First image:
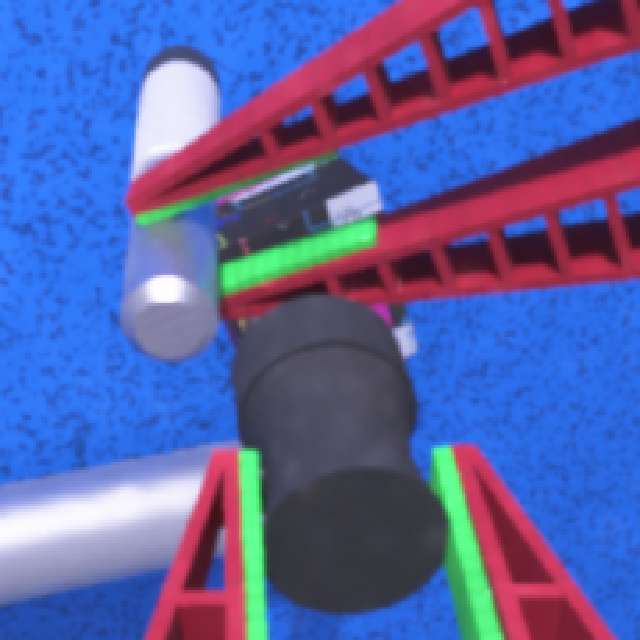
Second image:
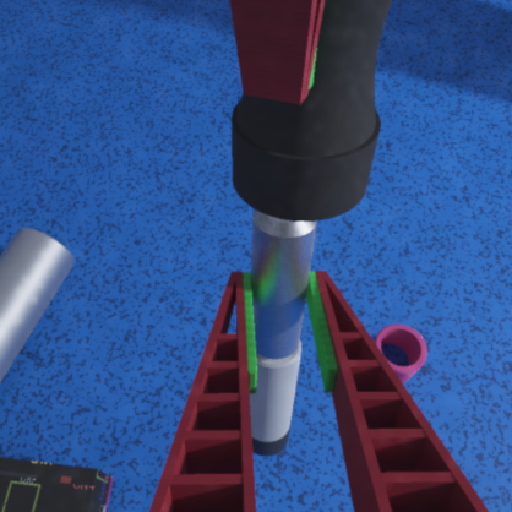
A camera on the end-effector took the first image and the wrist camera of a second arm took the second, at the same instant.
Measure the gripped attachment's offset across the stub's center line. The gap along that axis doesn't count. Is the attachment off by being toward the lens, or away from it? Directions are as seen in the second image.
Toward the lens, 18.9 mm.
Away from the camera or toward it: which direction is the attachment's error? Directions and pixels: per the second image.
Toward the camera.
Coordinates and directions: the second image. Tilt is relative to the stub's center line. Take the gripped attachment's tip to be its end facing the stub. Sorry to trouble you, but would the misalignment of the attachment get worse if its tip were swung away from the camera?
Yes
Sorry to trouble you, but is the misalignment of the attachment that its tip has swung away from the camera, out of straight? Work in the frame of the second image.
Yes
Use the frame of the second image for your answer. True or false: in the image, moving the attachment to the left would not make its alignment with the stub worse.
True
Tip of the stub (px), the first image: (168, 329)
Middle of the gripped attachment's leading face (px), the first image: (316, 368)
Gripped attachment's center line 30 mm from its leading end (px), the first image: (354, 538)
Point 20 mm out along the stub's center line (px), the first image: (164, 418)
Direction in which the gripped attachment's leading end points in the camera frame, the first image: [-0.07, -0.59, 0.80]
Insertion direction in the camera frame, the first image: [-0.03, -0.60, 0.80]
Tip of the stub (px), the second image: (285, 208)
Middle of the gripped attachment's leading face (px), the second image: (298, 179)
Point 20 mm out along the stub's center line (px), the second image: (293, 116)
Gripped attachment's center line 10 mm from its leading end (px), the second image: (305, 118)
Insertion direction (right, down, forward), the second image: [0.01, 0.71, 0.70]
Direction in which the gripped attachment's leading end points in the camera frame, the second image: [0.02, 0.68, 0.73]
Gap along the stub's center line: 19.9 mm
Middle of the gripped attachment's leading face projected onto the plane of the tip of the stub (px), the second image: (288, 274)
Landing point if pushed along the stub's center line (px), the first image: (305, 284)
